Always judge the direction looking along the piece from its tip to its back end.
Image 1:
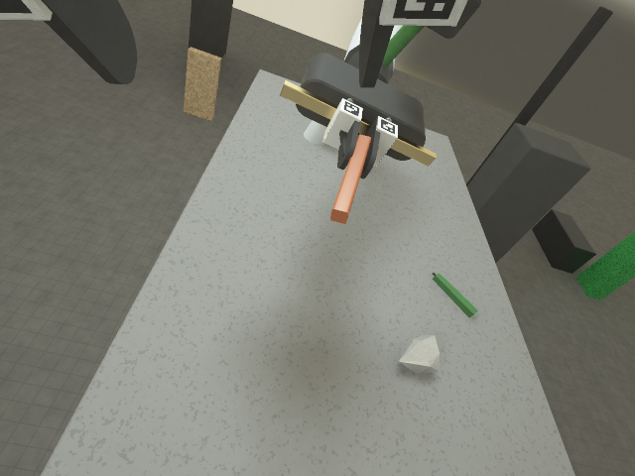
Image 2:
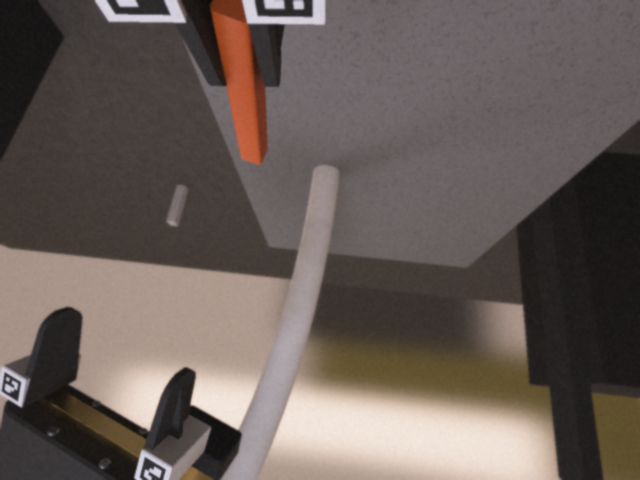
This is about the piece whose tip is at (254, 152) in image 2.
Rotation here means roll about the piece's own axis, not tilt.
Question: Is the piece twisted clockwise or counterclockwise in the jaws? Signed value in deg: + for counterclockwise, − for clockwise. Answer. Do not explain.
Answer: 18
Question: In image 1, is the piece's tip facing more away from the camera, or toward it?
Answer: toward
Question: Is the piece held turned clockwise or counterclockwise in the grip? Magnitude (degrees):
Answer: counterclockwise, 18°
